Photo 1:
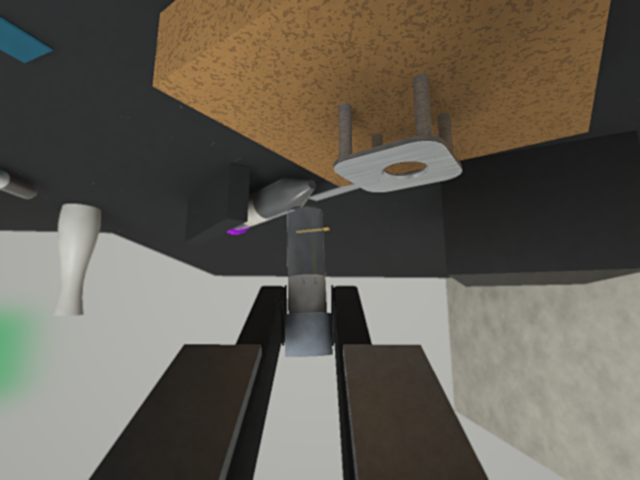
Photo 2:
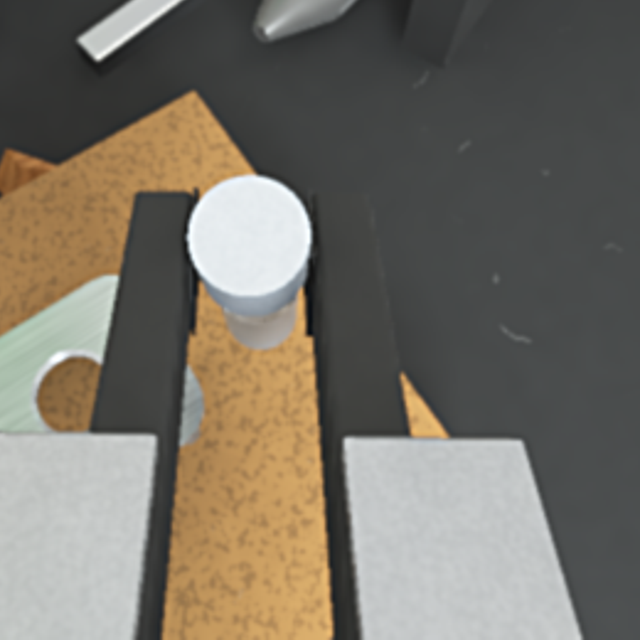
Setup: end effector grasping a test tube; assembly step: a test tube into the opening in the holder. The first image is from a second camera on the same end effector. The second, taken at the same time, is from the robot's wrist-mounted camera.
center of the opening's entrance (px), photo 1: (405, 170)
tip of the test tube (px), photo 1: (304, 211)
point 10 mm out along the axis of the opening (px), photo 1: (406, 196)
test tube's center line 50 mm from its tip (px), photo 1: (308, 340)
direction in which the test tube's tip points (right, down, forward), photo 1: [-0.04, -0.96, 0.28]
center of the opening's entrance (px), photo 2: (73, 392)
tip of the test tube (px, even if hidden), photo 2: (260, 312)
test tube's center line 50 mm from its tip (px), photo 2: (250, 244)
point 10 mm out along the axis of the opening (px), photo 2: (64, 381)
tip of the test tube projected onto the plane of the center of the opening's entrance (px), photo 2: (260, 330)
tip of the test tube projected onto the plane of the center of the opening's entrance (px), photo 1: (305, 183)

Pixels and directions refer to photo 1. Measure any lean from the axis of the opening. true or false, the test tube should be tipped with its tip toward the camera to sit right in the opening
true

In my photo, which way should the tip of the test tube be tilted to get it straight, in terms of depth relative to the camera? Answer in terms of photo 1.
Toward the camera

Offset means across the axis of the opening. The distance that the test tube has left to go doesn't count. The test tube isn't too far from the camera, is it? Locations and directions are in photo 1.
Yes, it is.

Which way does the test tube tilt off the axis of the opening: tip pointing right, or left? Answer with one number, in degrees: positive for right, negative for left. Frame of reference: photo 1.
-3
